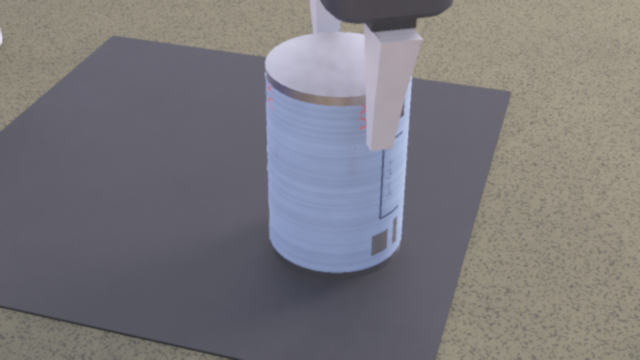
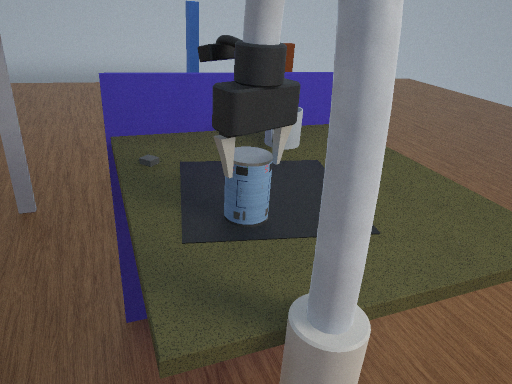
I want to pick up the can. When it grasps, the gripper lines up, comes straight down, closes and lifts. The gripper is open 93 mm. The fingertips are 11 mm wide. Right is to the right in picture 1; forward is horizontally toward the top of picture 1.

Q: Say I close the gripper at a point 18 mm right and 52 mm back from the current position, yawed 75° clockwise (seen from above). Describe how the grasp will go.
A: The fingers miss it, and close on air.
